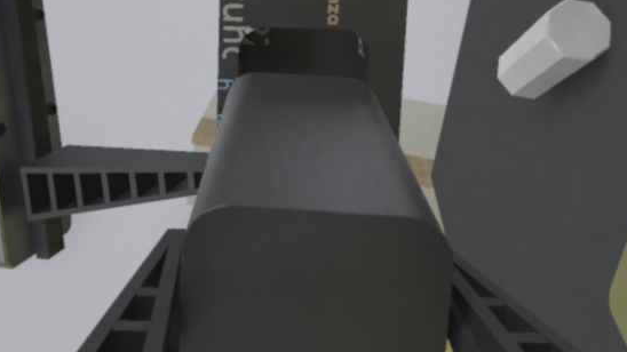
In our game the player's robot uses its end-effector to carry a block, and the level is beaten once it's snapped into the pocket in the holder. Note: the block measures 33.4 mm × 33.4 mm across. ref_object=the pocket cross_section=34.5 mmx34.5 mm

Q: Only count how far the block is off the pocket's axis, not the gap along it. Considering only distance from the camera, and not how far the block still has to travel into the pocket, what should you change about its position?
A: Move it closer to the camera

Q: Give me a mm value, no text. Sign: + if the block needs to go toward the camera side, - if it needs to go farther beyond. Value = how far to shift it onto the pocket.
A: 4.1

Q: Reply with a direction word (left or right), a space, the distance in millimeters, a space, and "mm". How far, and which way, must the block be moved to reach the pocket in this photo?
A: right 4.9 mm

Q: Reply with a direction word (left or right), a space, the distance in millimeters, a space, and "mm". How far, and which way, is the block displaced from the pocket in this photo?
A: left 4.9 mm

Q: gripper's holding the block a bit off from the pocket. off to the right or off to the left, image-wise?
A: to the left

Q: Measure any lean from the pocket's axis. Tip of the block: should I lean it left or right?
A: Left.

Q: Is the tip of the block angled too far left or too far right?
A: Too far right
